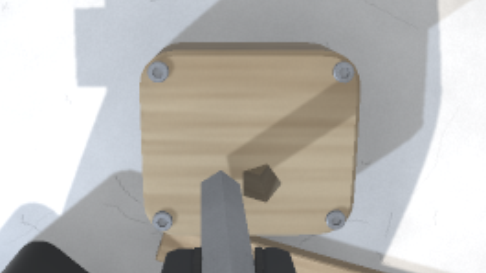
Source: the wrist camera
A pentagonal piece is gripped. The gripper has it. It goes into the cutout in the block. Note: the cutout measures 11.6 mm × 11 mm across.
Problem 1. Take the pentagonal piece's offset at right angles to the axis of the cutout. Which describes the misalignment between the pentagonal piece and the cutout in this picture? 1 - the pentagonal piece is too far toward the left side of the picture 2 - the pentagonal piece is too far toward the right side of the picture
1

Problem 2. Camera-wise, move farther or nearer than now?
Farther

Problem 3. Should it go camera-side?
No.

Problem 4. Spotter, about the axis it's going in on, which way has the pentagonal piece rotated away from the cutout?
Counterclockwise

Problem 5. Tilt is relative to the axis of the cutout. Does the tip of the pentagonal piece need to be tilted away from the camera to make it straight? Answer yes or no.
yes
